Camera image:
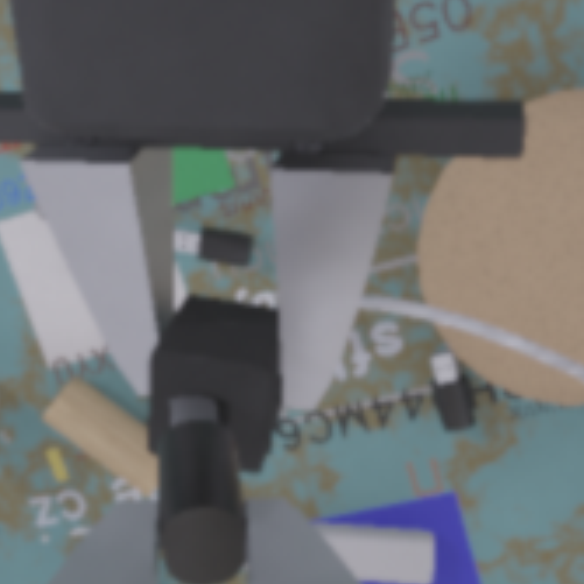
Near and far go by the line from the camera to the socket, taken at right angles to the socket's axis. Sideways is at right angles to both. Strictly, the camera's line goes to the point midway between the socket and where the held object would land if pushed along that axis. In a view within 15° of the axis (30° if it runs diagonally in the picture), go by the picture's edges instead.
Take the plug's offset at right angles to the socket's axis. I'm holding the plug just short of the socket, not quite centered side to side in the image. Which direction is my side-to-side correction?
Rightward.
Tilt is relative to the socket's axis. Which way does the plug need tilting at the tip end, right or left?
Right
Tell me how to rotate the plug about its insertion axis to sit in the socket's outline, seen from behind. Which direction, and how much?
Clockwise, 8 degrees
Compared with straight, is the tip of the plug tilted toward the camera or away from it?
The tip is tilted 6° away from the camera.
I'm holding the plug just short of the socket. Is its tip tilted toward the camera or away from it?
Away from the camera.
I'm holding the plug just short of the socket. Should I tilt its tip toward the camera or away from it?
Toward the camera.
